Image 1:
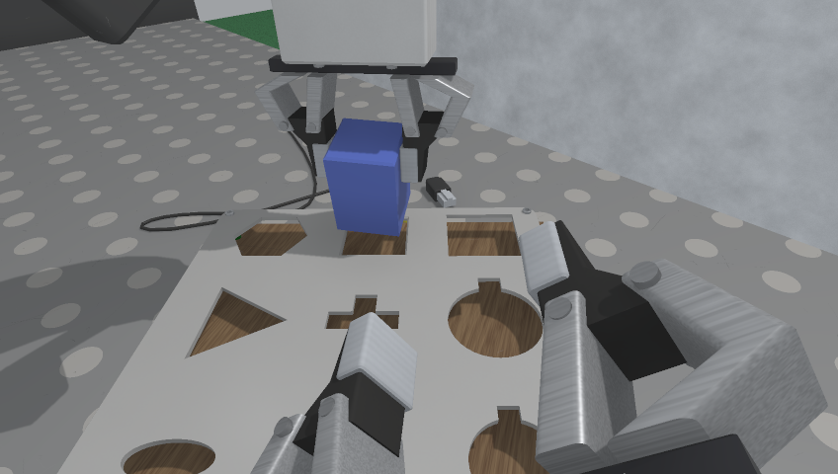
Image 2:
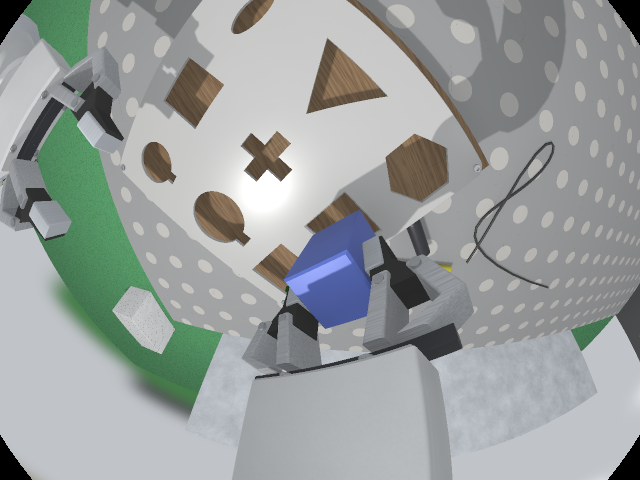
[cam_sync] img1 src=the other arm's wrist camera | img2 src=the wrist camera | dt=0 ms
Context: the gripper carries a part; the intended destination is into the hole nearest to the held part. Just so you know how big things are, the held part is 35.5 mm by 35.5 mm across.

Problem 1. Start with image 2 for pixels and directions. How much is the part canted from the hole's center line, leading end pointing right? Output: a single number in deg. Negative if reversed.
8.0

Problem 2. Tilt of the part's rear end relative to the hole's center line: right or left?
left

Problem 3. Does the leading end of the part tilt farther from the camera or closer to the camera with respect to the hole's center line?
farther

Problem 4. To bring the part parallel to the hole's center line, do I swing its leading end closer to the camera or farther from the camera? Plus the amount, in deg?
7.7° closer

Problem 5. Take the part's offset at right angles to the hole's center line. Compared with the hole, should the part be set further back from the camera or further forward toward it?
Further forward

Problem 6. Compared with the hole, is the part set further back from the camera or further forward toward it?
Further back

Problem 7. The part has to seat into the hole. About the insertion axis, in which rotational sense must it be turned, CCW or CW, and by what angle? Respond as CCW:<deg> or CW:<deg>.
CCW:8.6
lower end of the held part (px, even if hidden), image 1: (375, 212)
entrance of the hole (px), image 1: (375, 234)
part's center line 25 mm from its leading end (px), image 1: (371, 179)
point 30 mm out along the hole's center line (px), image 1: (371, 190)
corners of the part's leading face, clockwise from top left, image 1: (355, 190), (408, 196), (397, 236), (340, 229)
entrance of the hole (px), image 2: (343, 228)
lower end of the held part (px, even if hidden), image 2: (350, 244)
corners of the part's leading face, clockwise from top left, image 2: (315, 235), (359, 211), (385, 254), (342, 273)
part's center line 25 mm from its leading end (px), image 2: (344, 265)
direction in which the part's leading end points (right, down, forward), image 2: [0.25, -0.44, 0.86]
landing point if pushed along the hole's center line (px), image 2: (350, 235)
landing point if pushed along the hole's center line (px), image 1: (376, 227)

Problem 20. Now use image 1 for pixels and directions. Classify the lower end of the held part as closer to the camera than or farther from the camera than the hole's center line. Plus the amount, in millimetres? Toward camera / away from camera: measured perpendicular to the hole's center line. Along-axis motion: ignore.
7.3 mm farther

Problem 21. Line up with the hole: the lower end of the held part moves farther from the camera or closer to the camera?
closer
